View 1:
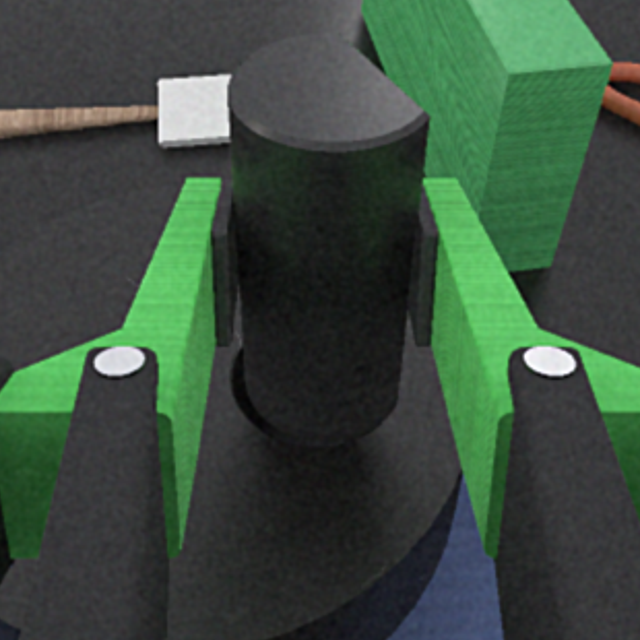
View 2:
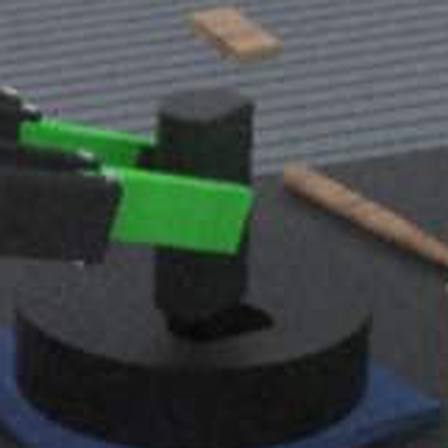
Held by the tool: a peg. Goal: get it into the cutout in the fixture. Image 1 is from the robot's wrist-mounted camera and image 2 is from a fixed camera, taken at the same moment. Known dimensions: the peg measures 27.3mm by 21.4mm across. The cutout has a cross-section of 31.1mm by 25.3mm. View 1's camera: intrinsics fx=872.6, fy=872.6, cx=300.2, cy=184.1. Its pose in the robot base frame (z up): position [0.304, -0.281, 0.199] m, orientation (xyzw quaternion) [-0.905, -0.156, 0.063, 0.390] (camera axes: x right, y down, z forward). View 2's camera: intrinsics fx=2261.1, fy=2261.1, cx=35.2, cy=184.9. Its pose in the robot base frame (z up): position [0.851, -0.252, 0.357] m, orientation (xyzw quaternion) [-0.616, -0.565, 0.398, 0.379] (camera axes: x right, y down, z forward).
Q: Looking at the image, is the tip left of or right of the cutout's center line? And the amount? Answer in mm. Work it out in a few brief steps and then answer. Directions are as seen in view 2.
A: Tip at (201, 304), cutout at (219, 322)
Gap along the axis ≈ 7.3 mm
Pushed straight in, it lands at (200, 327)
Its miss has a component of 19.2 px left
Scale that way ≈ 3.53 px/mm
Offset = 19.2 / 3.53 = 5.4 mm
Answer: 5.4 mm left
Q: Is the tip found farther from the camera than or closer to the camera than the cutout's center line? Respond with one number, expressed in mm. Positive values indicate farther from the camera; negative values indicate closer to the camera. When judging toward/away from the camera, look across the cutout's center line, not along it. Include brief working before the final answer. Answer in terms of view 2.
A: View 2: tip at (201, 304), cutout at (219, 322)
View 1: tip at (324, 376), cutout at (316, 372)
Let g be the gap along the axis, d the offset away from view 2's camera, and s the offset to the right in view 2
s ≈ -5.4 mm
In view 2 it looks 4.9 mm out along the axis: 0.91 g + 0.42 d = 4.9
In view 1 it looks 1.4 mm across the axis (right is positive): -0.91 d + 0.43 s = 1.4
Solving: g = 7.3 mm, d = -4.1 mm
Answer: -4.1
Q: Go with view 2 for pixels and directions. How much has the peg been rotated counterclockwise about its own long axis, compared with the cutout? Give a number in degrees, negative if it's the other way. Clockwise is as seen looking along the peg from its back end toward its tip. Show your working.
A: Across its tip, its midline runs from (173, 295) to (229, 314)
Matched to the cutout, that would run from (182, 291) to (219, 317)
So it's rolled about 21° counterclockwise
Answer: 21
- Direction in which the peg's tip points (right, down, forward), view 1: [0.00, 0.77, 0.63]
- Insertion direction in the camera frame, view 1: [0.00, 0.77, 0.63]
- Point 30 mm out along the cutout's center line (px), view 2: (223, 225)
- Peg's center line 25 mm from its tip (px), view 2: (203, 222)
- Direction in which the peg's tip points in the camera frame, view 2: [0.00, 0.93, 0.37]
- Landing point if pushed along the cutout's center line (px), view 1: (323, 402)
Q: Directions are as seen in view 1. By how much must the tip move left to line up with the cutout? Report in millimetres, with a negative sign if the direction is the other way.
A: 1.5
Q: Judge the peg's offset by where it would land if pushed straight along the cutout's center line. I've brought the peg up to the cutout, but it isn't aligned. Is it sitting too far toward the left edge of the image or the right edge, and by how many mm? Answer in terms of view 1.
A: The right edge, 1.5 mm
